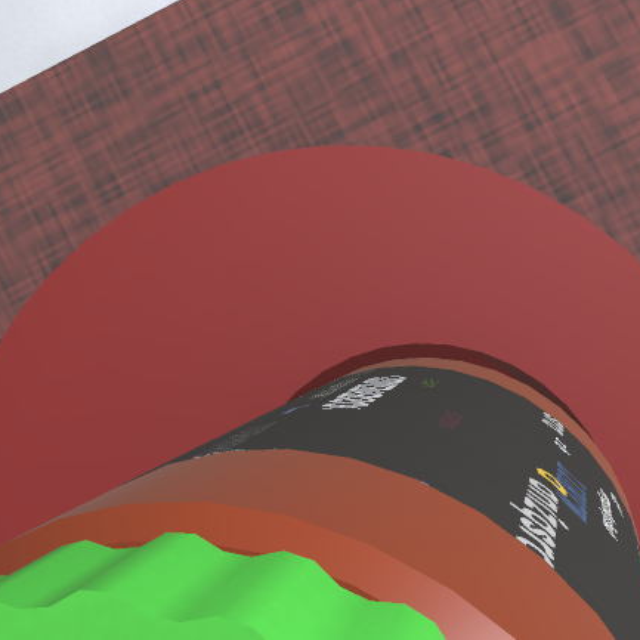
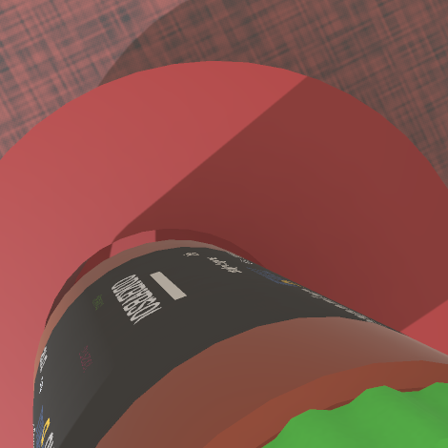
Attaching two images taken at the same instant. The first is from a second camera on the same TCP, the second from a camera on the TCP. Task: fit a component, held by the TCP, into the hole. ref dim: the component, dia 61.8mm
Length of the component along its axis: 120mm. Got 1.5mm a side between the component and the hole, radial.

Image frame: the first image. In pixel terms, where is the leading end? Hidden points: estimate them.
(432, 548)
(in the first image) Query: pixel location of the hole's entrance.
(425, 534)
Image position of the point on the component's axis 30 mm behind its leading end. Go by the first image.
(402, 607)
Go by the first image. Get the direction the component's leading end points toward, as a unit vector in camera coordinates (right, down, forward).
[0.34, 0.02, 0.94]
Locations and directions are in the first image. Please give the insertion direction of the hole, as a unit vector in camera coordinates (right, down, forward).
[0.08, 0.06, 0.99]
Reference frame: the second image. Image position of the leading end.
(170, 363)
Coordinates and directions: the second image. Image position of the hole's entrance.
(172, 352)
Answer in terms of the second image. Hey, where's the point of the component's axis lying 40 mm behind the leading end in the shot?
(210, 423)
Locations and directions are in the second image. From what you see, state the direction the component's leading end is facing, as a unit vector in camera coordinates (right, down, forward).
[-0.41, -0.05, 0.91]
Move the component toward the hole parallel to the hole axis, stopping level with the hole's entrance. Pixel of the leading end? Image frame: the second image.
(173, 351)
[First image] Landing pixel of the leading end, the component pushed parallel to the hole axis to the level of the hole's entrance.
(424, 535)
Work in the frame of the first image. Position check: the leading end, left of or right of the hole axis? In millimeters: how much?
left, 0.2 mm
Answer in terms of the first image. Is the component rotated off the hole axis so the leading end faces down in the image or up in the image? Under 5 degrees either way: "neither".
neither
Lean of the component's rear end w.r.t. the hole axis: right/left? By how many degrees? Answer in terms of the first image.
left, 15 degrees
